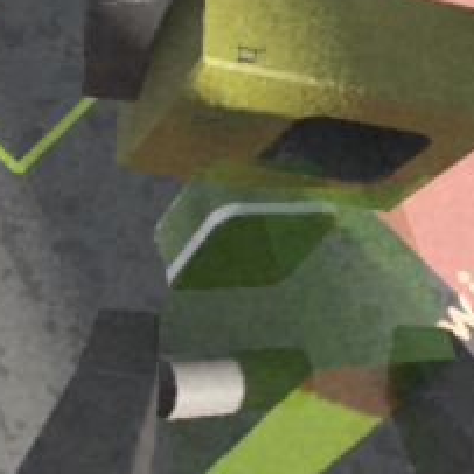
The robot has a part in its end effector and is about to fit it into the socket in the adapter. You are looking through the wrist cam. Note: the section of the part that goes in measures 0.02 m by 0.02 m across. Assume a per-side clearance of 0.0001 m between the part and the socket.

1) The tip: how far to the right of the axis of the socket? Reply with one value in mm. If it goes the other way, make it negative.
-15.3
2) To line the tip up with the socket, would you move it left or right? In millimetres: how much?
15.3 mm right
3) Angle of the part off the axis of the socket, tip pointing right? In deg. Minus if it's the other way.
-19
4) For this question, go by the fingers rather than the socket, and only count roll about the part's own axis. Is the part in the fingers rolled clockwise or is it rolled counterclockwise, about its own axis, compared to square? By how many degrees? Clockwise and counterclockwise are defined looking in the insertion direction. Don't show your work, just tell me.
22° clockwise
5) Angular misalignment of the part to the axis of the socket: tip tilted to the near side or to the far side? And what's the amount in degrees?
8° to the far side
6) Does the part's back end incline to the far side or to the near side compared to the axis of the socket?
Near side
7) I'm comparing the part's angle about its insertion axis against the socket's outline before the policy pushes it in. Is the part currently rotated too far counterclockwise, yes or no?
No.
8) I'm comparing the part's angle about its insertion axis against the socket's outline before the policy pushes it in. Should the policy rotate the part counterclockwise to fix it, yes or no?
Yes.
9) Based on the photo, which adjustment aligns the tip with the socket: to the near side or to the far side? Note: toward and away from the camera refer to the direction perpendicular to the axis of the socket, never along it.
Far side
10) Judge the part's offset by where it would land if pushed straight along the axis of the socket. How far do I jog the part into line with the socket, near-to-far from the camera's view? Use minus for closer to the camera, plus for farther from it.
+6.6 mm
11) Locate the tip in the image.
x=234, y=197
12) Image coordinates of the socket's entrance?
x=341, y=151
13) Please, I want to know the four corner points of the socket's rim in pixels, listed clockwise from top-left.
x=252, y=164, x=305, y=114, x=435, y=138, x=373, y=185
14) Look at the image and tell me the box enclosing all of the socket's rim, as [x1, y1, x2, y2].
[252, 114, 435, 185]
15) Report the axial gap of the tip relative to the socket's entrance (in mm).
10.0
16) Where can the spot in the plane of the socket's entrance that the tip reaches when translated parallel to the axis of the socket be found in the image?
x=237, y=132
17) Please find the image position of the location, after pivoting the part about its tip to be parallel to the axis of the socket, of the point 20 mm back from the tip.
x=229, y=331
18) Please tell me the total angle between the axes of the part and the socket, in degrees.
20
